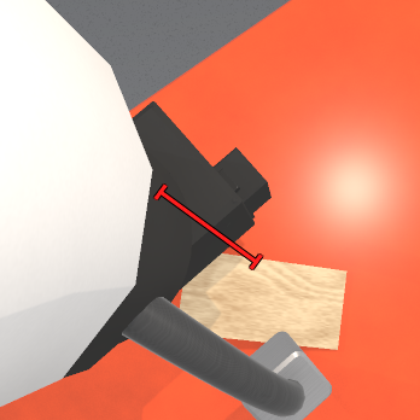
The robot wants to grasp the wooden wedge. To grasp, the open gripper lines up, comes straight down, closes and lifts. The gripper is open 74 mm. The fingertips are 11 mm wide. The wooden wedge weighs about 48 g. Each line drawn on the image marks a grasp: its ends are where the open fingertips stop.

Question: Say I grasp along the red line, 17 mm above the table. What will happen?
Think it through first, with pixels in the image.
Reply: Open fingertips: [160, 192] and [256, 261]
Way in: a finger hits the wooden wedge at [251, 268].
Answer: A finger hits the wooden wedge on the way in.
